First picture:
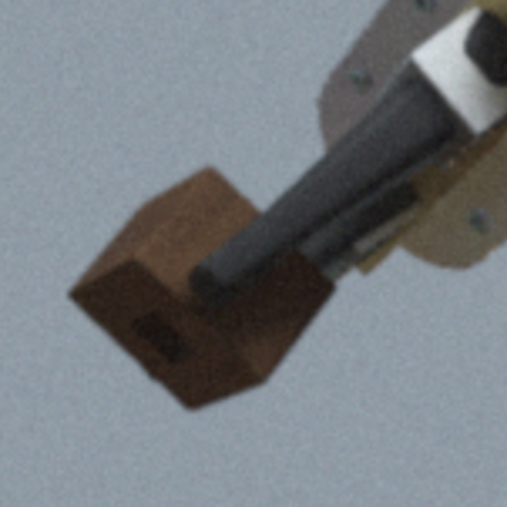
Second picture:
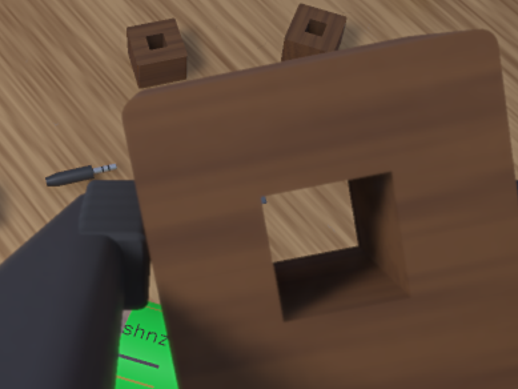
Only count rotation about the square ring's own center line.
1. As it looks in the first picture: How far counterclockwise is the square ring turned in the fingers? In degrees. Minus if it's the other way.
-11
